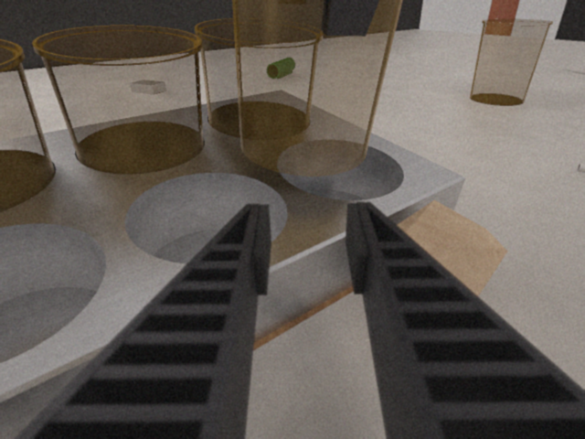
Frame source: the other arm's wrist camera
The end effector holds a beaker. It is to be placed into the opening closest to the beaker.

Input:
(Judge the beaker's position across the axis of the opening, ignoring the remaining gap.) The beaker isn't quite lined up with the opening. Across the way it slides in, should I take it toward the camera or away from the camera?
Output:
away

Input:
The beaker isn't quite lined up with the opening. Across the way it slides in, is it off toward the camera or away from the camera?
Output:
toward

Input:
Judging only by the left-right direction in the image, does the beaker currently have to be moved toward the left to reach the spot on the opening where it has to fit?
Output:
No

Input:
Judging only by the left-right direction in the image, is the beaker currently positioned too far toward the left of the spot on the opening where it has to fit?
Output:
Yes
